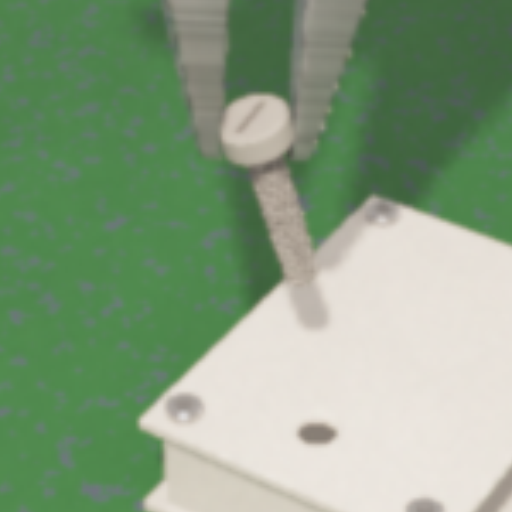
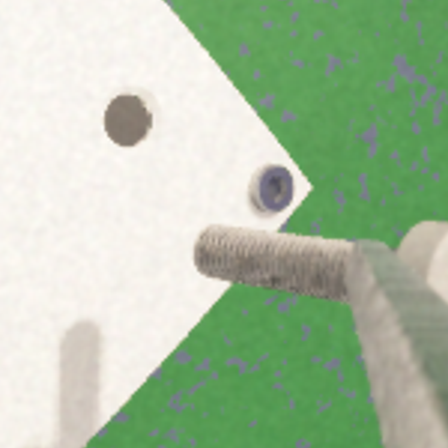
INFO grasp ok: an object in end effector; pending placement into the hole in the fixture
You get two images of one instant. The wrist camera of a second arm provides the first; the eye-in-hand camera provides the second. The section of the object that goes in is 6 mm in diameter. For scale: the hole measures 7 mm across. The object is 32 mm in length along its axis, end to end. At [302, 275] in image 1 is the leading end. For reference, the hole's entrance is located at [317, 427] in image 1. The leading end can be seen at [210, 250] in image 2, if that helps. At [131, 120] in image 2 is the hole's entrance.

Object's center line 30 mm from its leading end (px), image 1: [255, 129]
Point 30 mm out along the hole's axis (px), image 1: [321, 284]
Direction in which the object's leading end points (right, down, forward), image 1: [0.24, 0.60, 0.76]
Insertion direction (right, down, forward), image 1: [-0.02, 0.67, 0.74]
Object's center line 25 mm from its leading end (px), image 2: [396, 280]
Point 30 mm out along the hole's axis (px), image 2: [257, 125]
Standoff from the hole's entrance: 21.6 mm
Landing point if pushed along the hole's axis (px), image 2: [127, 228]
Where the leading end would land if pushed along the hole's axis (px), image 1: [300, 375]
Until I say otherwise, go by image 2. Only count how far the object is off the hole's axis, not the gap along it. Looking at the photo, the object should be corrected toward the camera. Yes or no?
Yes
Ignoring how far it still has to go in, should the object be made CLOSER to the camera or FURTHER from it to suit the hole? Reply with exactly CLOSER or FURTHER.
CLOSER
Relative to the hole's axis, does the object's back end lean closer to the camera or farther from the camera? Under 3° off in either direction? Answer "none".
Farther
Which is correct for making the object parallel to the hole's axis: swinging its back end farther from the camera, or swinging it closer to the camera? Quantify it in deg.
Closer, 15.4°
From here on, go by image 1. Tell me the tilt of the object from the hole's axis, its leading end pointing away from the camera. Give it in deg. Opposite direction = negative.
4.5
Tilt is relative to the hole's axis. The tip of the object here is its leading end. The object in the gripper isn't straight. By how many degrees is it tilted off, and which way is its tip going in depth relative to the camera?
4.5°, tip away from the camera
